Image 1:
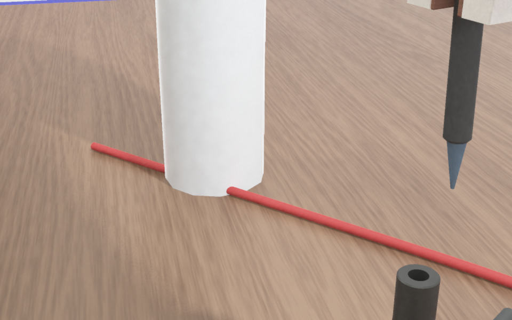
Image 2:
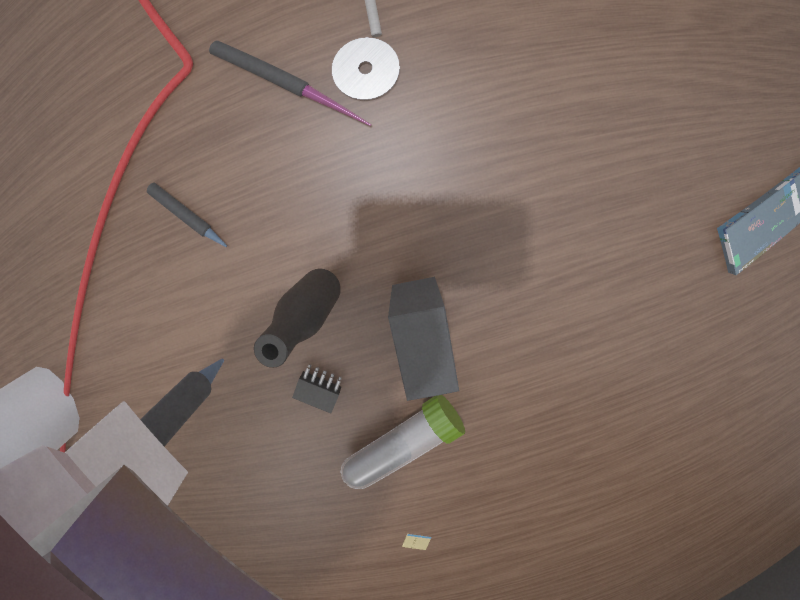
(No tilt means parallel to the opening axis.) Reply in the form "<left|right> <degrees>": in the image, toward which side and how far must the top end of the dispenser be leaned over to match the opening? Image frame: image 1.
right 2
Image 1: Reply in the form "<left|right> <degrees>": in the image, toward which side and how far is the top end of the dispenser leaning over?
left 2
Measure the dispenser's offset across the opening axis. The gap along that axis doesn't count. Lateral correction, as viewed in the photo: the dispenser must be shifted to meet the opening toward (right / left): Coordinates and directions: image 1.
Left
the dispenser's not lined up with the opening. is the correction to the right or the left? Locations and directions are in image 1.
to the left
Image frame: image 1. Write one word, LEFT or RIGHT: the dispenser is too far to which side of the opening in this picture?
RIGHT
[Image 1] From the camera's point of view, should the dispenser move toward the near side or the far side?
Toward the near side.
